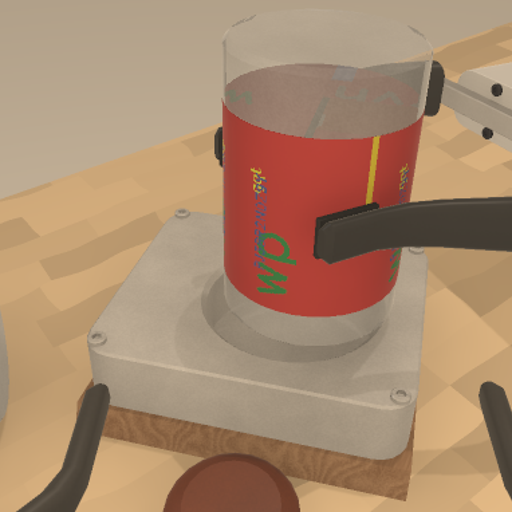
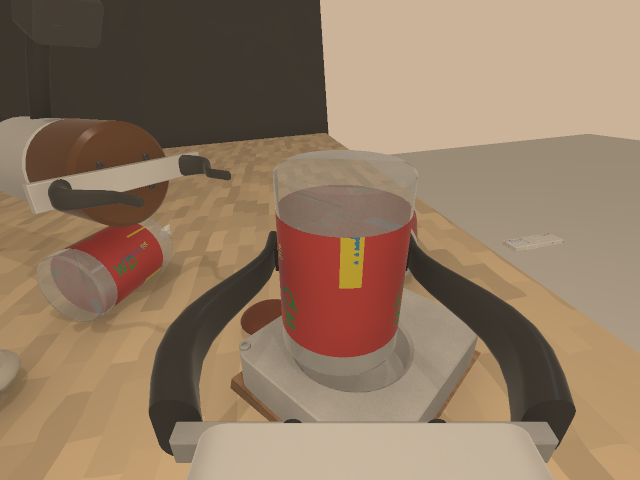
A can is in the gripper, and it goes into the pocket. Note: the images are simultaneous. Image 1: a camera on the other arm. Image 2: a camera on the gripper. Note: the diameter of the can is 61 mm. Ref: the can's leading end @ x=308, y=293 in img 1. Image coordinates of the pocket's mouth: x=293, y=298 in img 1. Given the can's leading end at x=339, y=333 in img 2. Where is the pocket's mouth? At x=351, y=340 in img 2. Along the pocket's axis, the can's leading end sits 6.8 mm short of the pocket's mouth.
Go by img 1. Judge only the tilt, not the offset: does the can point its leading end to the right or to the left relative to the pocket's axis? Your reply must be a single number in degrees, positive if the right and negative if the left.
0.0
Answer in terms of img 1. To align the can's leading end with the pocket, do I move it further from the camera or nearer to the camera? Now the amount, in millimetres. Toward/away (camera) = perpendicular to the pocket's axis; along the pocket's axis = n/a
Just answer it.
5.0 mm further
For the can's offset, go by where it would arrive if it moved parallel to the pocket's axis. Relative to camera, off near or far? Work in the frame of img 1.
Near
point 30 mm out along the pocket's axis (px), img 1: x=297, y=231
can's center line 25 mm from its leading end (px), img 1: x=312, y=235
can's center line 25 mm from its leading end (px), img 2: x=340, y=296
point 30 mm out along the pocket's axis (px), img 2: x=353, y=297
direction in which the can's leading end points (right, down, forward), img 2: [0.00, 0.89, 0.46]
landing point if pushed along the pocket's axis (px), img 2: x=338, y=342
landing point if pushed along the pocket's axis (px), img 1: x=307, y=308
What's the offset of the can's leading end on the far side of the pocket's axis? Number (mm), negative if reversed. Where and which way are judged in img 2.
-2.5
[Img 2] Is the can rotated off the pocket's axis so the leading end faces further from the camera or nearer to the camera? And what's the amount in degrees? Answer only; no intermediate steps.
0.0°
